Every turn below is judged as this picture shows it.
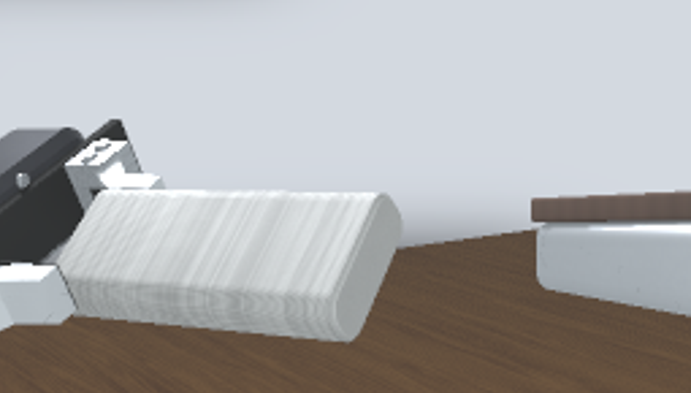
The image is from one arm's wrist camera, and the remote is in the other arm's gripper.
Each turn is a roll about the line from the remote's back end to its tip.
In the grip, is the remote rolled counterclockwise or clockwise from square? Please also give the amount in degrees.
Counterclockwise, 19°
